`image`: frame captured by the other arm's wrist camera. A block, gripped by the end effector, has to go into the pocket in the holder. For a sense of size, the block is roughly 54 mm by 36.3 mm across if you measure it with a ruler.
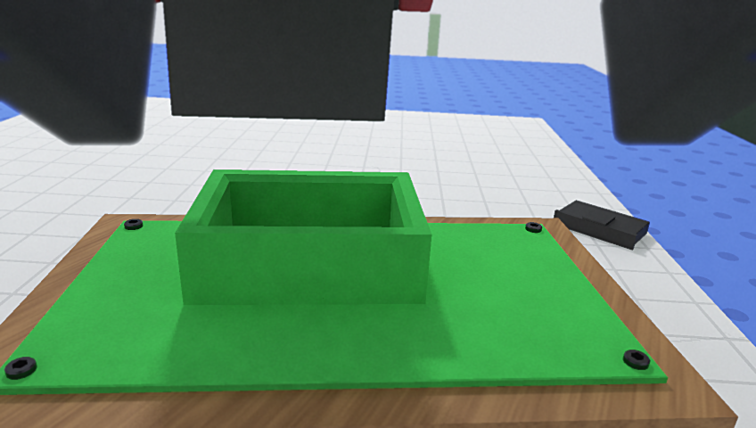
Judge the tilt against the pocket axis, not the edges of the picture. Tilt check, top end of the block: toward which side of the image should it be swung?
Left
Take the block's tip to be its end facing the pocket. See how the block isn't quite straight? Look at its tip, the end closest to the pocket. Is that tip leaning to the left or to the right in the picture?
Left
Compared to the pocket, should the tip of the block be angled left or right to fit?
Right.
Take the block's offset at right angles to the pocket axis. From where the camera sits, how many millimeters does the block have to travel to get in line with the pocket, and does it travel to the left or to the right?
8.0 mm, to the right
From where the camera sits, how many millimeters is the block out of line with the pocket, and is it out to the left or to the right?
8.0 mm, to the left
